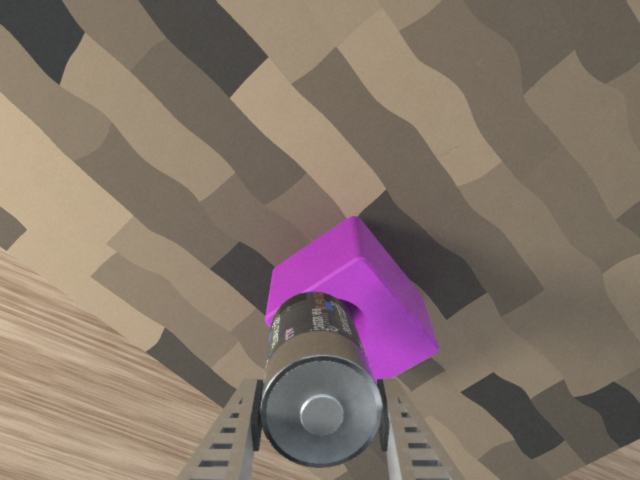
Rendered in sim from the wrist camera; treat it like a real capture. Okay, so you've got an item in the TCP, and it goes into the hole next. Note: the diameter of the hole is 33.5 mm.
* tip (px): (312, 331)
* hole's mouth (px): (331, 328)
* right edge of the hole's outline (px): (367, 327)
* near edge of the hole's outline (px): (331, 298)
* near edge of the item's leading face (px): (311, 291)
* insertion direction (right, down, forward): [0.00, -0.47, 0.88]
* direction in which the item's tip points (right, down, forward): [-0.05, -0.17, 0.98]
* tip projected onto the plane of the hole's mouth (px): (313, 290)
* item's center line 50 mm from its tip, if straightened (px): (310, 437)

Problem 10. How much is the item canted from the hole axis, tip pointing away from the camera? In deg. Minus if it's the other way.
18

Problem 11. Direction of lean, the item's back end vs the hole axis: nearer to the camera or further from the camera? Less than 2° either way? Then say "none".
nearer

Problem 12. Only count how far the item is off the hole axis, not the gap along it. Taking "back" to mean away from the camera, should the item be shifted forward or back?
back

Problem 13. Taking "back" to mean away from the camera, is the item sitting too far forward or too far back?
too far forward

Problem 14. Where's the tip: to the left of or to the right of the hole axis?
left

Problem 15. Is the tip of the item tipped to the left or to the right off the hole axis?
left
